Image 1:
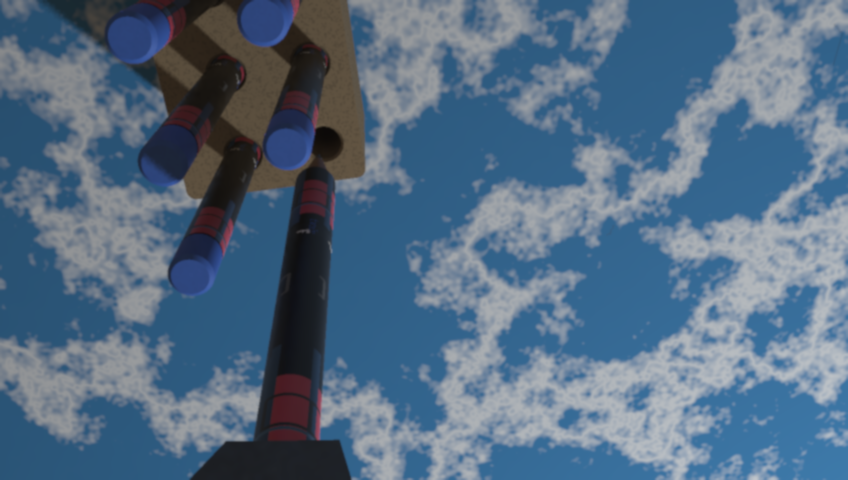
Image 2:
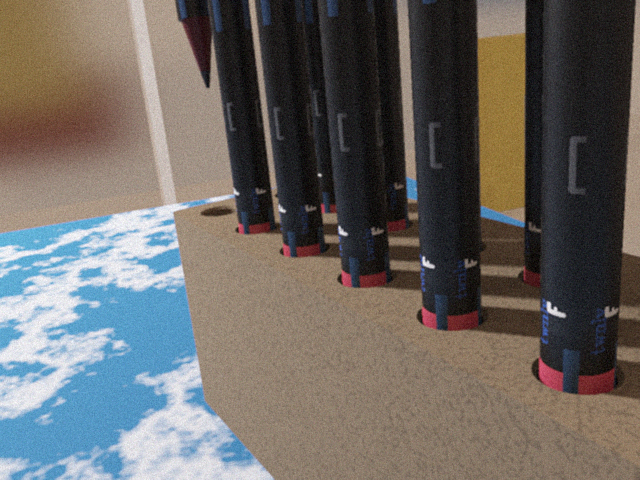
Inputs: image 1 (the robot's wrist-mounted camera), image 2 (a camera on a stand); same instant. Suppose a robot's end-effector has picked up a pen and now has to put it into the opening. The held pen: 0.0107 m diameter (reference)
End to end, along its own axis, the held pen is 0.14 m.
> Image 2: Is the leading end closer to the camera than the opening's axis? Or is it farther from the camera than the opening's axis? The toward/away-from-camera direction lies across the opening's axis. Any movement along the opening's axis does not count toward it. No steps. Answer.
Closer

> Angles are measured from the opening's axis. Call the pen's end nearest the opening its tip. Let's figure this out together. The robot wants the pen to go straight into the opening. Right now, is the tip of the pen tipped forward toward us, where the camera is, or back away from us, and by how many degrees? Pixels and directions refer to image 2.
Forward toward us, 6 degrees.

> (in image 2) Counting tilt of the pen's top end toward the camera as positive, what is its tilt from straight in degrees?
-6°

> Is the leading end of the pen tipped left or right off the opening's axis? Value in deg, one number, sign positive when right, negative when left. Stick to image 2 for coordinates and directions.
+1

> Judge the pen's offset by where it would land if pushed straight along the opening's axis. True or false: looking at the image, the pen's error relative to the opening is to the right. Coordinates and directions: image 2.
True

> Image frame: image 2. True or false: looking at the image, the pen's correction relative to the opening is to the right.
False
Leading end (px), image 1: (318, 155)
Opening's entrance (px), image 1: (324, 143)
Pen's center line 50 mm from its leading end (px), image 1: (309, 238)
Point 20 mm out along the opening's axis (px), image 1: (321, 161)
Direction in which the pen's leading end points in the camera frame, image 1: [-0.07, -0.48, 0.88]
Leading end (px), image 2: (208, 88)
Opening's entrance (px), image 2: (220, 210)
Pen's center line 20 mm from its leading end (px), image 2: (196, 17)
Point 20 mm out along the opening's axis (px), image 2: (211, 150)
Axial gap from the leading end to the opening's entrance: 39.5 mm
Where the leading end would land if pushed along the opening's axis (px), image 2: (226, 216)
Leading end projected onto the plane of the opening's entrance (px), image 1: (324, 120)
